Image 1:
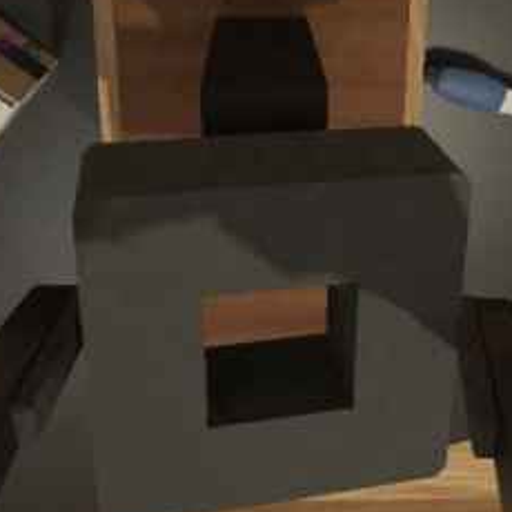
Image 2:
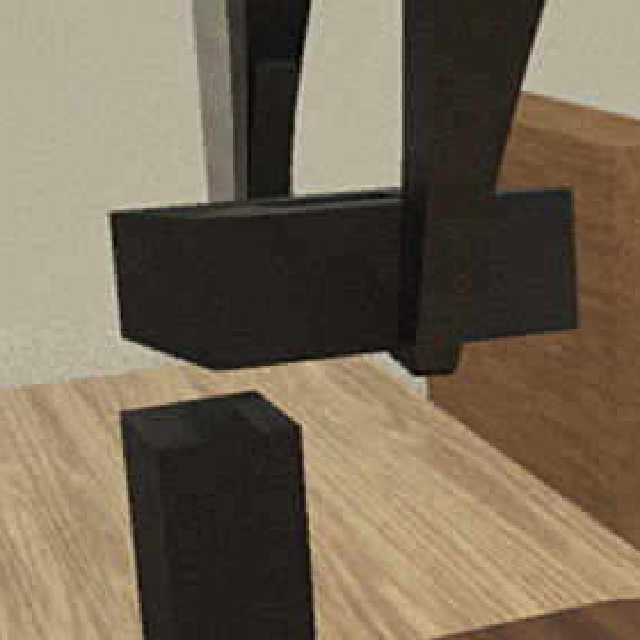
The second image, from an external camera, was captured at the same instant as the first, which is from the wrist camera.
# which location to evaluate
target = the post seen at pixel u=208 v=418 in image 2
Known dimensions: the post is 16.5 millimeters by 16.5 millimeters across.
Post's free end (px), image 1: (265, 146)
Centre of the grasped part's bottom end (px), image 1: (263, 284)
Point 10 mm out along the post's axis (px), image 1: (266, 175)
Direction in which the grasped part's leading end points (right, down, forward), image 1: [-0.23, -0.33, 0.91]
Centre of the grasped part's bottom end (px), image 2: (339, 333)
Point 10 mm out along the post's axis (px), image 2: (200, 332)
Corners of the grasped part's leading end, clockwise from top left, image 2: (117, 337), (436, 302), (587, 328), (213, 373)
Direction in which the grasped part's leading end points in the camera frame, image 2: [0.07, 0.98, 0.18]
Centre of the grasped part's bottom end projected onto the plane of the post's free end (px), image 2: (343, 397)
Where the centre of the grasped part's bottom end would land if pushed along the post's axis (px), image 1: (262, 256)
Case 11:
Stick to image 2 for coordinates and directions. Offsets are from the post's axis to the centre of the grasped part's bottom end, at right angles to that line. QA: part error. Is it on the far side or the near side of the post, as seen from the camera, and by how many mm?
Far side, 4.4 mm
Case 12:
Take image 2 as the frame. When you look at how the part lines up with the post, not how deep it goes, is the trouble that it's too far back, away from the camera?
Yes
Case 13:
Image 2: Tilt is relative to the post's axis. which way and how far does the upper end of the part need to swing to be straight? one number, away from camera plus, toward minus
-8°
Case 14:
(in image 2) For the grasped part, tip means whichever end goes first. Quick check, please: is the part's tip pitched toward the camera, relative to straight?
Yes
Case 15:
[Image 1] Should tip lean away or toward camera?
away
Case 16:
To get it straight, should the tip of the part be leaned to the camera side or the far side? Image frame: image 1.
Lean it 2° to the far side.
